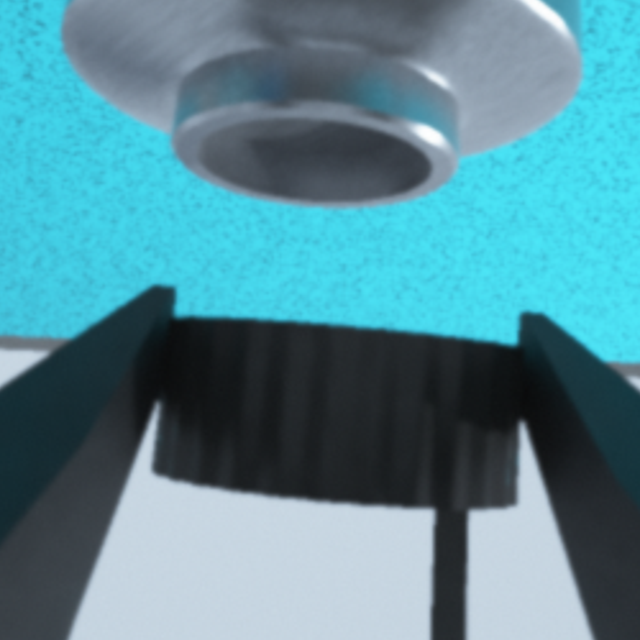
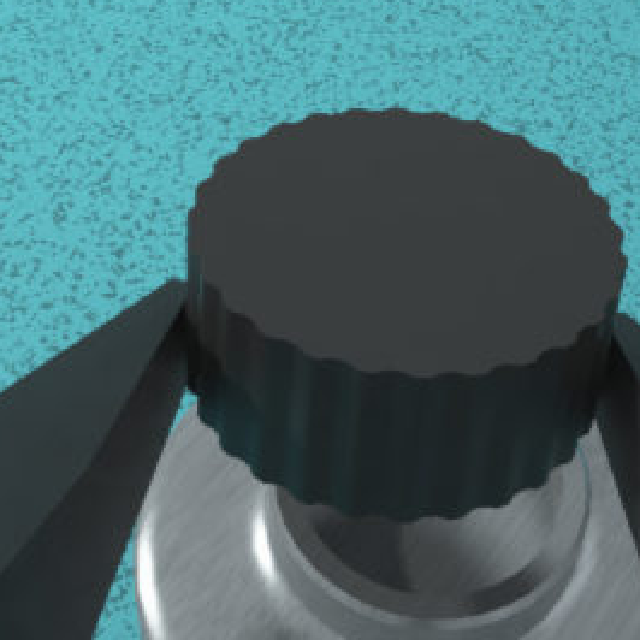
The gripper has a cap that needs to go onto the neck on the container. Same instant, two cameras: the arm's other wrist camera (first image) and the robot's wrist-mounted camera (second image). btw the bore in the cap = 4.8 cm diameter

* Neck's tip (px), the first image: (314, 164)
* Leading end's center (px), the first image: (346, 334)
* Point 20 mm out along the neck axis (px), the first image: (304, 284)
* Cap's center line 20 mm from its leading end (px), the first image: (335, 472)
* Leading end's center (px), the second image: (393, 359)
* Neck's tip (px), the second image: (430, 470)
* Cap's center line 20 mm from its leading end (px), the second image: (406, 235)
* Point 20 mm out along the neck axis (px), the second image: (442, 385)
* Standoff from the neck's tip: 28 mm
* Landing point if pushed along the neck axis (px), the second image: (381, 481)
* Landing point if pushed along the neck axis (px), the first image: (357, 162)

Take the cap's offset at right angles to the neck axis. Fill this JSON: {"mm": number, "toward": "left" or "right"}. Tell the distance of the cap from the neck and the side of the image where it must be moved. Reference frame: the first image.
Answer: {"mm": 7, "toward": "left"}

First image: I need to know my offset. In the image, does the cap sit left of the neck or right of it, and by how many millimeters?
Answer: Right of it, 7 mm

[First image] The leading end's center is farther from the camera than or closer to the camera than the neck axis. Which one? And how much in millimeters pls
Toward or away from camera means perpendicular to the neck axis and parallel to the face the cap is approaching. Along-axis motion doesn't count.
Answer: Closer, 2 mm

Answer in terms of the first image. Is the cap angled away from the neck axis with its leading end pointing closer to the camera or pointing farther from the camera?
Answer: Closer

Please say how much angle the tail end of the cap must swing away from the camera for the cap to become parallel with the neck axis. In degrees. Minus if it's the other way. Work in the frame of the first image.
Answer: -10
